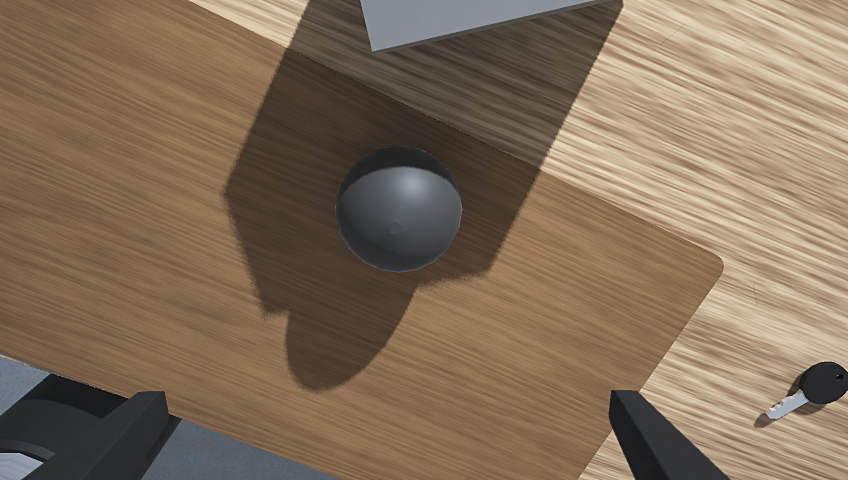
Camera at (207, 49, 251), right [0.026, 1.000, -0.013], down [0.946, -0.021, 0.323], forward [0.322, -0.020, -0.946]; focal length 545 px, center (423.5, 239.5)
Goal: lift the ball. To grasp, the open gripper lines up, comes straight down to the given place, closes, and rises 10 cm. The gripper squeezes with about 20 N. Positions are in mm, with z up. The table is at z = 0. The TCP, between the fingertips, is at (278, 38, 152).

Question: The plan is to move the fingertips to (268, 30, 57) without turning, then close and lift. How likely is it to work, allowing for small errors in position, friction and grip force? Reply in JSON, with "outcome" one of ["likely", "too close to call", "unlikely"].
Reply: {"outcome": "unlikely"}

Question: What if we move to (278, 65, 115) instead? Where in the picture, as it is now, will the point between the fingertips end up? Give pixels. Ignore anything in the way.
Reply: (492, 321)

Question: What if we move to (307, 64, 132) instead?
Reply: (495, 448)

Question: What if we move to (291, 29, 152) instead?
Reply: (349, 453)

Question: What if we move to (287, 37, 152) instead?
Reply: (381, 437)

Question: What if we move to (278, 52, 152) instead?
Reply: (448, 403)

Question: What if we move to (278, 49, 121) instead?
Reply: (436, 332)

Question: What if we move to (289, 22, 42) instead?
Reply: (370, 264)

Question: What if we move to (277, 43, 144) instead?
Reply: (410, 379)
